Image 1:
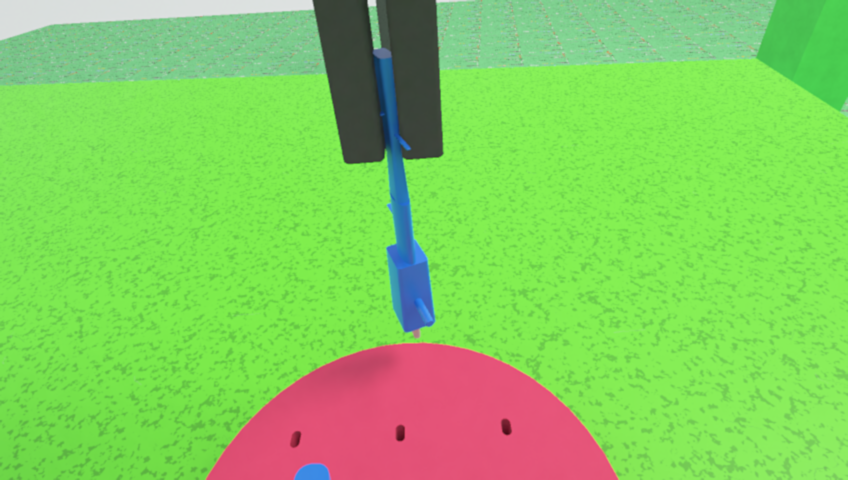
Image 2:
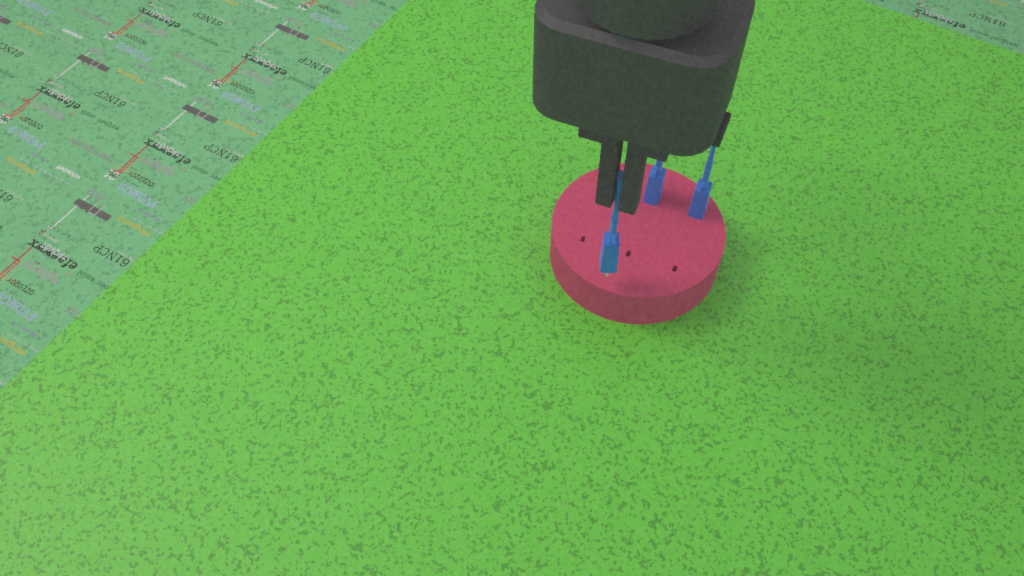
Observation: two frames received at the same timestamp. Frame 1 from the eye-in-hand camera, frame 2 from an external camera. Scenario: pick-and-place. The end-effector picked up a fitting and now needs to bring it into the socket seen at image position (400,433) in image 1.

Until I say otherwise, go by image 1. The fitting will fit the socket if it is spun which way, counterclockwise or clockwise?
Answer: clockwise
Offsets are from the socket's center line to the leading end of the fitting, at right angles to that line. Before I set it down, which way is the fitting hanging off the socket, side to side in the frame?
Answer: Right
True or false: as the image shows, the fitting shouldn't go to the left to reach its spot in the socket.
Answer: False
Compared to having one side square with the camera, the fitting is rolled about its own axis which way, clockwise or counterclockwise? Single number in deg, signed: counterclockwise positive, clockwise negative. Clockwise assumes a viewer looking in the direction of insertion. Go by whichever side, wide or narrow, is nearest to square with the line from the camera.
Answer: +16
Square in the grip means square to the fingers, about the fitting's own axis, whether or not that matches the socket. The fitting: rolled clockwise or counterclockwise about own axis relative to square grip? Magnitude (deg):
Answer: counterclockwise, 20°
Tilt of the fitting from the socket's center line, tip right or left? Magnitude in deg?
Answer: 0°
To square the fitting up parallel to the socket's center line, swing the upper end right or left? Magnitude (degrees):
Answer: 0°
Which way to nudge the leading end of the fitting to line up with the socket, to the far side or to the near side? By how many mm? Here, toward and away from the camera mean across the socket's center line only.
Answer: near side, 25 mm
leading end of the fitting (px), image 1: [416, 333]
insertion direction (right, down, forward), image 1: [0.07, 0.80, 0.60]
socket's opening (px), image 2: [628, 253]
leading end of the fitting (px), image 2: [606, 273]
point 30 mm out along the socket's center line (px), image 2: [634, 221]
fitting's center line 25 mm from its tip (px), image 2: [610, 246]
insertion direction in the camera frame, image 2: [0.00, 0.58, 0.81]
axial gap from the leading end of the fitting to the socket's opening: 9 mm
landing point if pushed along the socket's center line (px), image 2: [605, 283]
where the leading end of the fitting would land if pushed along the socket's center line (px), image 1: [418, 353]
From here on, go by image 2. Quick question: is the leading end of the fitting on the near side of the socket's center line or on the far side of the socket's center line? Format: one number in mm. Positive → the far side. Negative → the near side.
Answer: -24
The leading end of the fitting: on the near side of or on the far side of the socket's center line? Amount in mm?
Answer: near side, 24 mm
